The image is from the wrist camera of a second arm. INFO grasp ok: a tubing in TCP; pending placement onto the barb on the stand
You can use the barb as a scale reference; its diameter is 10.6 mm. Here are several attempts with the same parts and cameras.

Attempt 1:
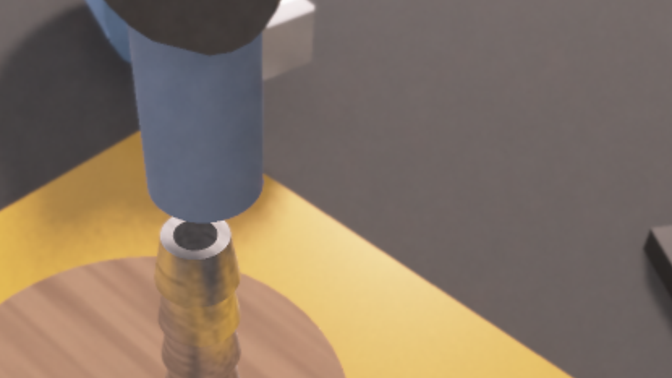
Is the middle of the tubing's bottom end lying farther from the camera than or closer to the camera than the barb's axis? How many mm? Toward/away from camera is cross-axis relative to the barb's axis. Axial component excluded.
Farther, 2.8 mm

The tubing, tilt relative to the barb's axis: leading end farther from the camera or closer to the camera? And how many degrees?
Farther, 2°
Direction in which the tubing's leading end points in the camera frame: [0.00, 0.63, 0.77]

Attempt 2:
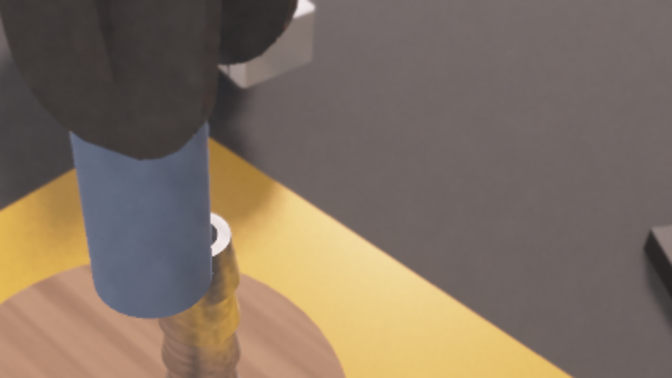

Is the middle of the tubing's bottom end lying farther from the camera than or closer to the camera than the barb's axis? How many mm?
Closer, 6.4 mm

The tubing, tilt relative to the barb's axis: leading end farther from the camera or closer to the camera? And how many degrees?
0°
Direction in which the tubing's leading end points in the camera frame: [-0.02, 0.67, 0.74]

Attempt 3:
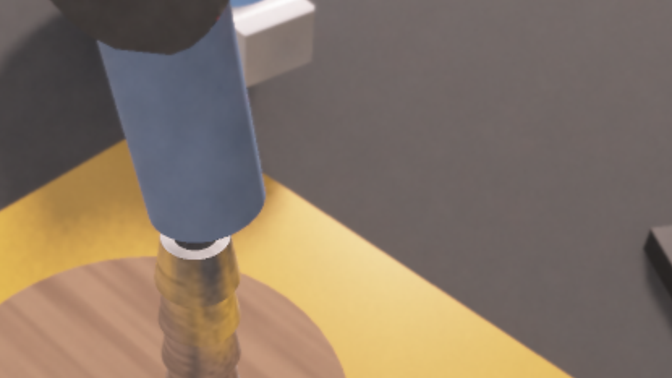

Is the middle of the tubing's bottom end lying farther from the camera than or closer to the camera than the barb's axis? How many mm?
Closer, 1.2 mm

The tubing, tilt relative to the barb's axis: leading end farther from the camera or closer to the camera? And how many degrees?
Closer, 3°
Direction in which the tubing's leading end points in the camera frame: [0.14, 0.69, 0.71]

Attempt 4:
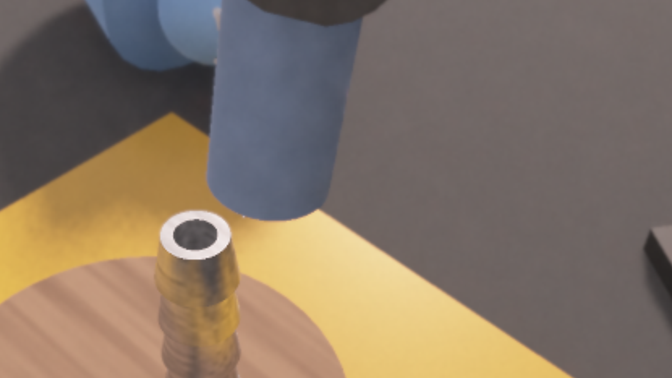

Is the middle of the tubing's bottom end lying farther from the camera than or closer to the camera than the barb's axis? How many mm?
Closer, 3.1 mm

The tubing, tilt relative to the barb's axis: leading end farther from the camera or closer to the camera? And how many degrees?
Closer, 2°
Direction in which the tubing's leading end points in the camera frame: [-0.11, 0.69, 0.71]

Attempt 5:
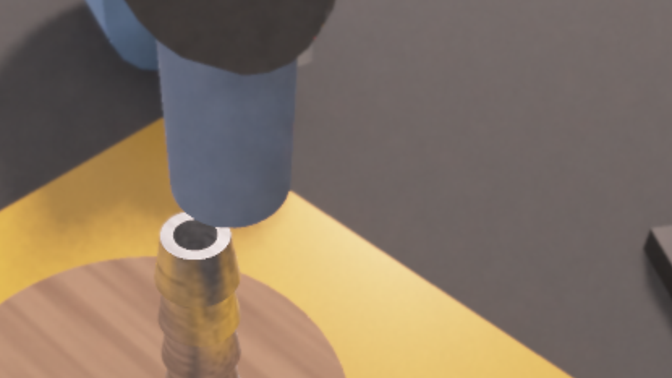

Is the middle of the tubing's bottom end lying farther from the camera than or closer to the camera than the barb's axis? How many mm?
Closer, 0.6 mm

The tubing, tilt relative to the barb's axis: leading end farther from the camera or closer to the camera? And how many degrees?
Farther, 9°
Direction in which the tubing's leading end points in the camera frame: [-0.02, 0.54, 0.84]

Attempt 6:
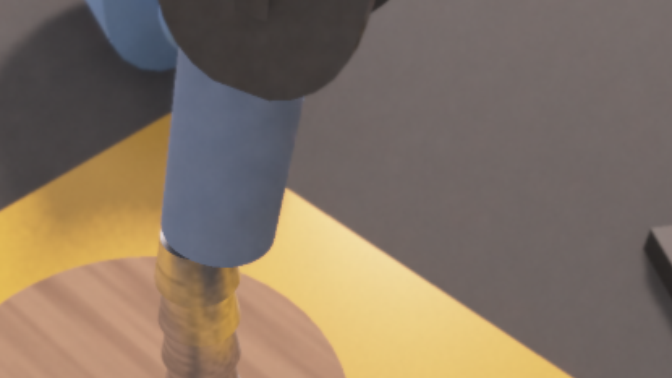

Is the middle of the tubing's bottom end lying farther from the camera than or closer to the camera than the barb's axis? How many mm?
Closer, 0.5 mm

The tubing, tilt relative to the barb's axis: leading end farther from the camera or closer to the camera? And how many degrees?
Closer, 1°
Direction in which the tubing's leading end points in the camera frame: [-0.15, 0.68, 0.72]

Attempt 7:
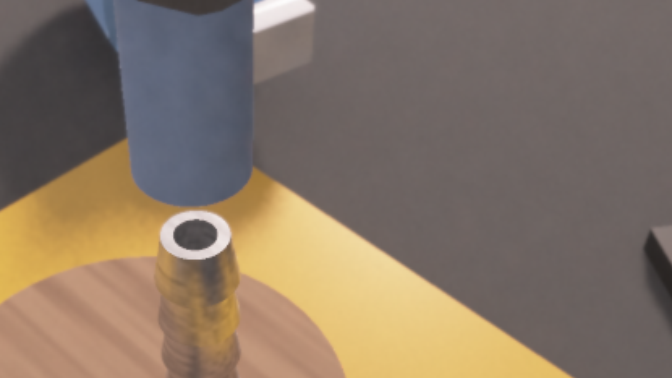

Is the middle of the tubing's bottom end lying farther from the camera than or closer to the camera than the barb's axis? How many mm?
0.0 mm

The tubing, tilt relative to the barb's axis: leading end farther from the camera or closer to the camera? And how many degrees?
0°
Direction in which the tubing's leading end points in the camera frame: [-0.02, 0.67, 0.74]

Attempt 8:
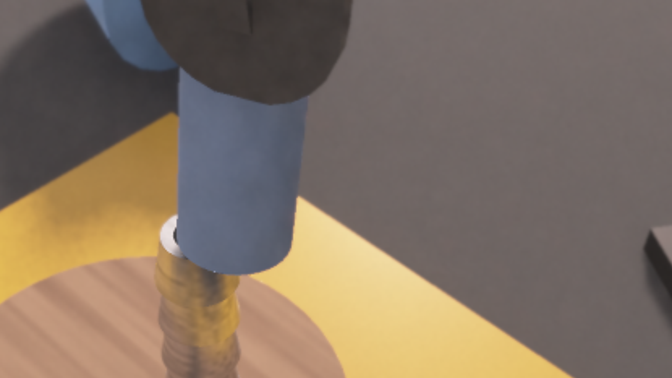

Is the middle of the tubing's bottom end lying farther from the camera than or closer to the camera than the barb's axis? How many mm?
Closer, 1.9 mm

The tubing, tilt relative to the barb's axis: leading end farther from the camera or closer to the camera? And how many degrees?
Closer, 6°
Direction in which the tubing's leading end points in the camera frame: [-0.07, 0.74, 0.67]
